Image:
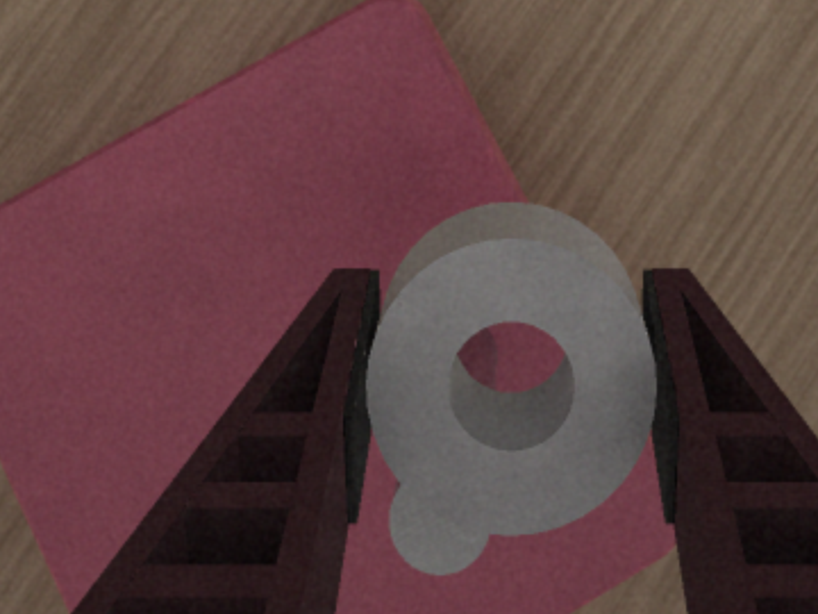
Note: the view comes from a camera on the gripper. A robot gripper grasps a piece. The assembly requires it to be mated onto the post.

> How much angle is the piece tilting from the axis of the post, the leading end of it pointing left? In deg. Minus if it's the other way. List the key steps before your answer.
Leading end at (510, 334)
10 mm back along its center line: (511, 379)
If it were straight, that would be at (510, 369)
The difference has a component of 1.3 px right
At about 10.5 px/mm, that's 1.3 / 10.5 = 0.1 mm
Its back end leans asin(0.1 / 10) = 1° that way, so its leading end points left
So: 1
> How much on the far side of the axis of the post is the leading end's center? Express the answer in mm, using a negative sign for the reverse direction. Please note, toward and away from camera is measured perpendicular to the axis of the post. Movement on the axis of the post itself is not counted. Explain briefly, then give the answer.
Leading end at (510, 334), post at (440, 519)
Gap along the axis ≈ 12.1 mm
Pushed straight on, it lands at (510, 299)
Its miss has a component of 225.6 px towards the camera
Scale that way ≈ 9.38 px/mm
Offset = 225.6 / 9.38 = 24.1 mm
So: -24.1
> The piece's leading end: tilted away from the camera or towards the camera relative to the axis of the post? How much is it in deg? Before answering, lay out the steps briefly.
If it were straight, the piece would be seen about 18° from end-on
It's seen about 23° from end-on
Its back end leans 23 - 18 = 5° away from the camera, so its leading end points towards the camera
So: 5° towards
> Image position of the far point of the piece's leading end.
(500, 468)
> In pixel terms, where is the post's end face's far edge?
(435, 574)
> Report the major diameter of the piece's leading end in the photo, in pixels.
267
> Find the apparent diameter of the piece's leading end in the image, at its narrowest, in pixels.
260
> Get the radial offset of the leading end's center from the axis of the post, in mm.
24.8
